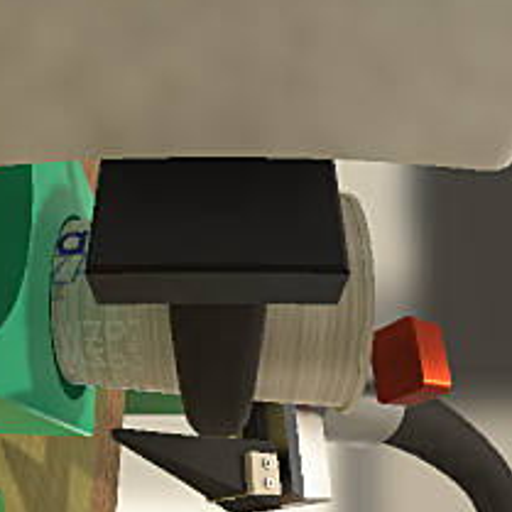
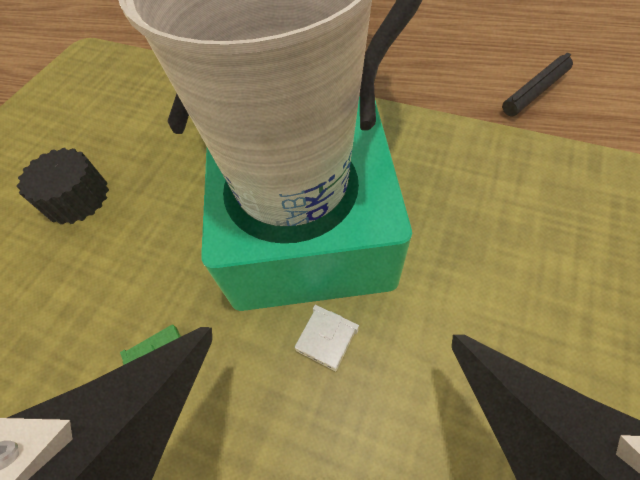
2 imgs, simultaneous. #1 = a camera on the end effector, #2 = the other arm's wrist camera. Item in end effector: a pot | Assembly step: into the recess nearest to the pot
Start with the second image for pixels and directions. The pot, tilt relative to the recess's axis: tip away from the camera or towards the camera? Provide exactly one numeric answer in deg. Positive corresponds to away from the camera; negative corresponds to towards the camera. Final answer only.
0

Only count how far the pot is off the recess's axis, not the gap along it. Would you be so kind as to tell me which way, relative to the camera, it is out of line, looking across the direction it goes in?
Away from the camera

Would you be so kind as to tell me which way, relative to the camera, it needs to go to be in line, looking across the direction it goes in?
Toward the camera
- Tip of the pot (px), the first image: (74, 302)
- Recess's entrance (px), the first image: (76, 307)
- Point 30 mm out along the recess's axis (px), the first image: (185, 306)
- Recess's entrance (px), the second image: (290, 184)
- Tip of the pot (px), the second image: (290, 177)
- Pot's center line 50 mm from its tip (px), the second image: (267, 58)
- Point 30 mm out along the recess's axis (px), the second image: (278, 123)
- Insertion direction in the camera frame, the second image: [0.06, 0.51, 0.86]
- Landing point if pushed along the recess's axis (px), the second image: (290, 178)
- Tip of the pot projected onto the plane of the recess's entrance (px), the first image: (73, 302)

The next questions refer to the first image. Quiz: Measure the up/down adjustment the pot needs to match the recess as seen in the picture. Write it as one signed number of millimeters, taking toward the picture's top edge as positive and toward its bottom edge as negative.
-1 mm
